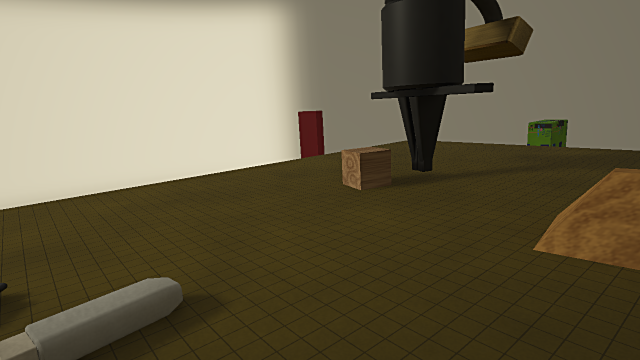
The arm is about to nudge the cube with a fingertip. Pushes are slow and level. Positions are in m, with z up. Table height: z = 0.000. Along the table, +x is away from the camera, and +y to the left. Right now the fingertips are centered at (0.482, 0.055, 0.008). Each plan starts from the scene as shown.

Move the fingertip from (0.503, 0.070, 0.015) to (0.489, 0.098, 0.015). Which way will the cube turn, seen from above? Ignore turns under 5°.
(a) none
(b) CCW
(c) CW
b

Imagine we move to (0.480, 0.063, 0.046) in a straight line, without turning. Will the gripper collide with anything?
No

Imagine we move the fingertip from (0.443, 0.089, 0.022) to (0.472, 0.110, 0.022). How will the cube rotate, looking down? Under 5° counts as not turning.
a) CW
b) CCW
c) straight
a

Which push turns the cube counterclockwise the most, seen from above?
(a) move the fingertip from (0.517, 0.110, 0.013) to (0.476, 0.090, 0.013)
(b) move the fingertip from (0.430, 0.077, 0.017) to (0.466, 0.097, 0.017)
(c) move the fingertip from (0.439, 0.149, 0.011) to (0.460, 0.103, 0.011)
(c)

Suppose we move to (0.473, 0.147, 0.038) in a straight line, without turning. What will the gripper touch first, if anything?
The cube

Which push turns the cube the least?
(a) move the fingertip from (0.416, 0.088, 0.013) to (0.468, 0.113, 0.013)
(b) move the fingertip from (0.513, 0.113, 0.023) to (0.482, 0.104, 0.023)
(b)
